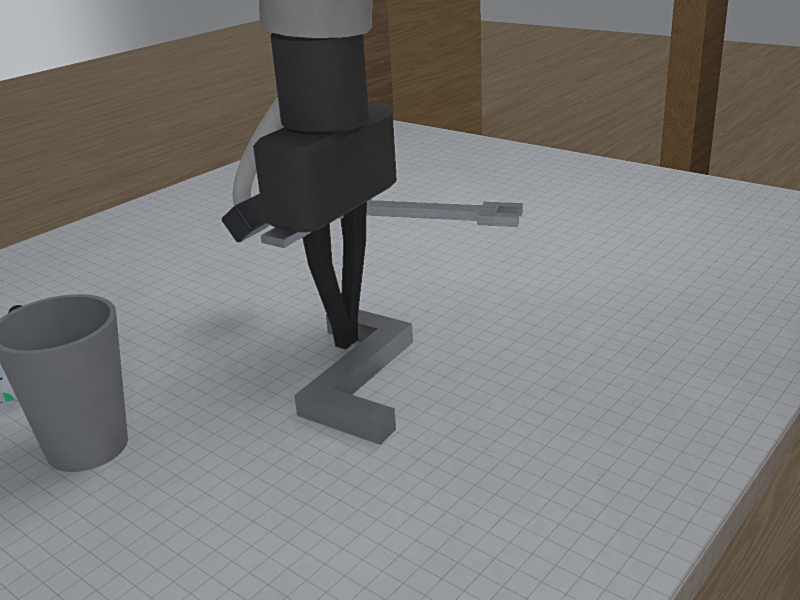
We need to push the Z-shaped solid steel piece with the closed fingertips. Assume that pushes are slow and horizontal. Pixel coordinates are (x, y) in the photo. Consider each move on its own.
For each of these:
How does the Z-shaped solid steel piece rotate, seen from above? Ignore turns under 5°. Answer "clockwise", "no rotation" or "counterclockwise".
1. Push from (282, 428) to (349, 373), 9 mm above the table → no rotation
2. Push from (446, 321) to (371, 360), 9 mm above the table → counterclockwise
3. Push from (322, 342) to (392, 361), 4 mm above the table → clockwise
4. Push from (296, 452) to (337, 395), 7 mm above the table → no rotation
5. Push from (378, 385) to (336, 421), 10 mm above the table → clockwise
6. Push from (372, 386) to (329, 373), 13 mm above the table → clockwise
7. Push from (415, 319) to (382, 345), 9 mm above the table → no rotation
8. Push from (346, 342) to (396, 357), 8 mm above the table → clockwise
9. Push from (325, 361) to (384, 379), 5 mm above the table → no rotation
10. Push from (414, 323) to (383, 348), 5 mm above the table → no rotation
